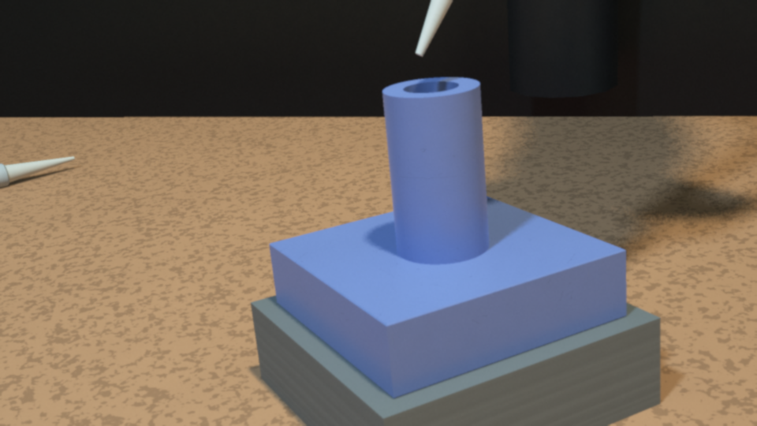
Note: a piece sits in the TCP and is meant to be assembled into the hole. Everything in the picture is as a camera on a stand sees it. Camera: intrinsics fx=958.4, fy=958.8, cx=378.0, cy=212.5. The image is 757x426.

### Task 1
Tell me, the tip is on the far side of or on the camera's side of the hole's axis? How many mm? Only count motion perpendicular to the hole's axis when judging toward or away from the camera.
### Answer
Camera's side, 2 mm
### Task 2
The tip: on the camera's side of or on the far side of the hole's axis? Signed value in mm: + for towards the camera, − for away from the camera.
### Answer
2
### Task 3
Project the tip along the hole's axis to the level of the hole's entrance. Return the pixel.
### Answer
(421, 89)
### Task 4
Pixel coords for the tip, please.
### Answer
(419, 54)
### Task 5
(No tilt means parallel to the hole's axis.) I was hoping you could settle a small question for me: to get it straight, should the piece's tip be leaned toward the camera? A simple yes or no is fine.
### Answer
No
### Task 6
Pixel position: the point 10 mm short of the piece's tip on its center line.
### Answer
(434, 18)
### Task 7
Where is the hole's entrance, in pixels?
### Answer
(431, 87)
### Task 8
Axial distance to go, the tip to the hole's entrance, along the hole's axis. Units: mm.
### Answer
9 mm
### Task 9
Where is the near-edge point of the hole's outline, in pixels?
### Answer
(431, 92)
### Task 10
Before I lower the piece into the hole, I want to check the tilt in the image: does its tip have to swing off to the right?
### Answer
Yes
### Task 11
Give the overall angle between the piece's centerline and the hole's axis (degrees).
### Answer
33 degrees
